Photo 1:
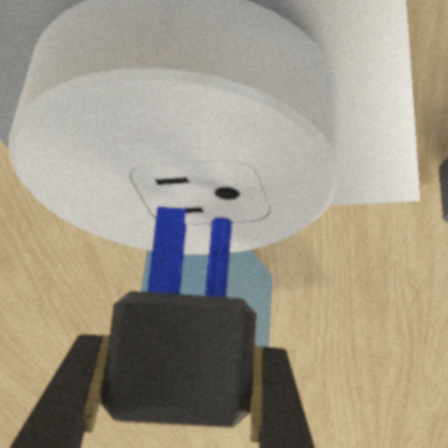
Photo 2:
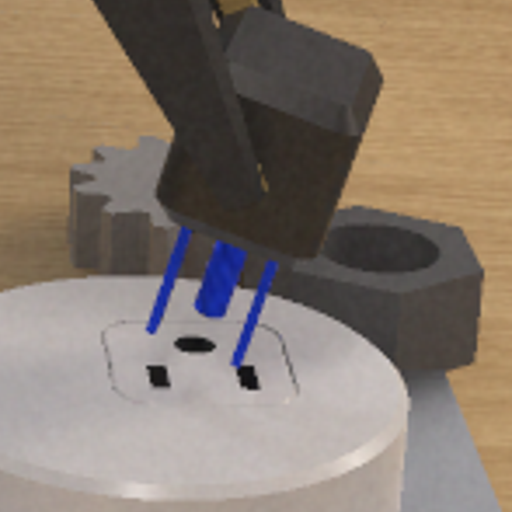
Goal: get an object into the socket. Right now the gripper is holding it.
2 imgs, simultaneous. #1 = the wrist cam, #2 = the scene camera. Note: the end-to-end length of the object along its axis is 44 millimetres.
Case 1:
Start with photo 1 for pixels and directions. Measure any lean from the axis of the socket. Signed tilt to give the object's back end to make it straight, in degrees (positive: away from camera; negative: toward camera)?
-15°

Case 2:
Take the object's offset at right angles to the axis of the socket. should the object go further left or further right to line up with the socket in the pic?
further right

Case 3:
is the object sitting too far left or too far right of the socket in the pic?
too far left
